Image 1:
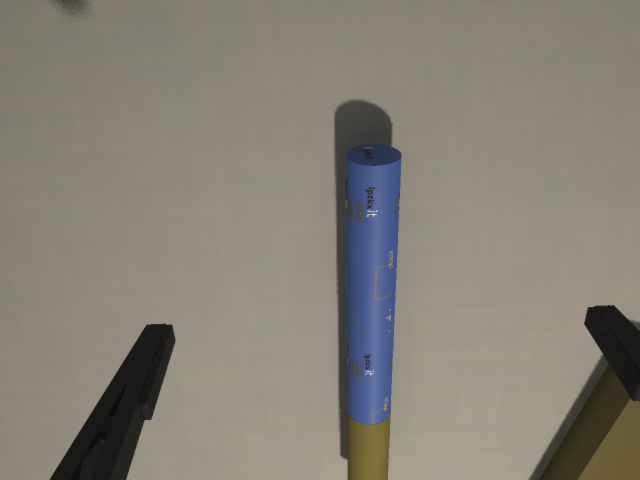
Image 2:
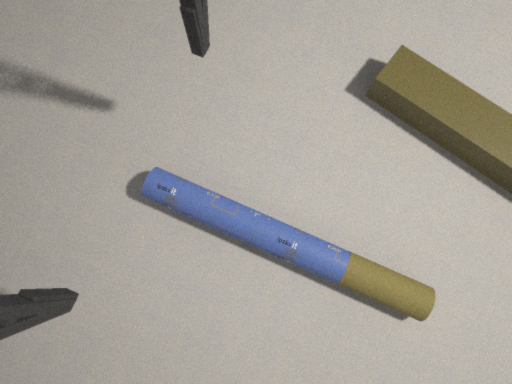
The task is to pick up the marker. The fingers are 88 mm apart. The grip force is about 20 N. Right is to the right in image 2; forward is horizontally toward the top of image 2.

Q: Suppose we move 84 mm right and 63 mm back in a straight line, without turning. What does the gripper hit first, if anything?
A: Nothing
